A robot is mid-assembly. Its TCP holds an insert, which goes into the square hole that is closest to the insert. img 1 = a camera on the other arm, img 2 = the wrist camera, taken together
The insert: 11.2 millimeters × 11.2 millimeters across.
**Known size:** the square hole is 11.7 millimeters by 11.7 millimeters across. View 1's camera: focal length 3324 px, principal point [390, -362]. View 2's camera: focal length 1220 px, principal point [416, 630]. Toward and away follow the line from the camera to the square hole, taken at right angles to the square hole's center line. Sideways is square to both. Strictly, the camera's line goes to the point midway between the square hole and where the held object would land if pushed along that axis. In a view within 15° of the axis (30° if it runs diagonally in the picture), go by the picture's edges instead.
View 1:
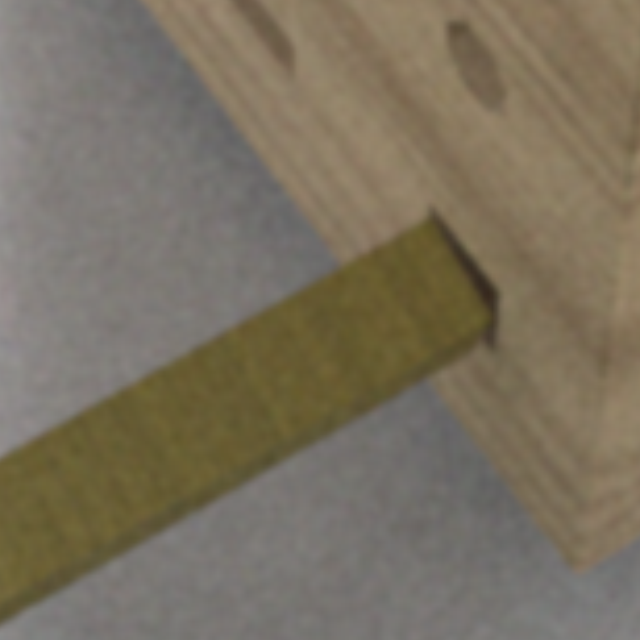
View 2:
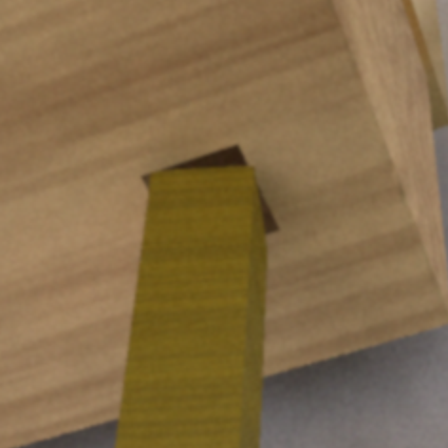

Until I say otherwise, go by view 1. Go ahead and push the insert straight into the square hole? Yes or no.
No. Turn the insert 16° counterclockwise, as seen from its tail end. Then guide it straight in.
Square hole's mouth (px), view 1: [462, 278]
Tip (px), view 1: [450, 285]
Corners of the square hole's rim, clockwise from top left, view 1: [428, 200], [500, 292], [495, 356], [425, 266]
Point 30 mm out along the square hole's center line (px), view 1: [190, 436]
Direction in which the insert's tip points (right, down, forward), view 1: [0.84, -0.40, 0.36]
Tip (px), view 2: [211, 212]
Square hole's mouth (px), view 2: [211, 204]
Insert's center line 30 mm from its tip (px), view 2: [195, 405]
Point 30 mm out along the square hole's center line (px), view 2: [198, 390]
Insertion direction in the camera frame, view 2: [-0.05, -0.81, 0.58]
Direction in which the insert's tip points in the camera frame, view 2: [-0.04, -0.82, 0.57]
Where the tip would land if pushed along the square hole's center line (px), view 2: [211, 205]
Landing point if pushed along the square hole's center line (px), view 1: [461, 279]
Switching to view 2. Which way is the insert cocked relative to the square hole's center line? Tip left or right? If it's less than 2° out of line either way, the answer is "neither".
neither
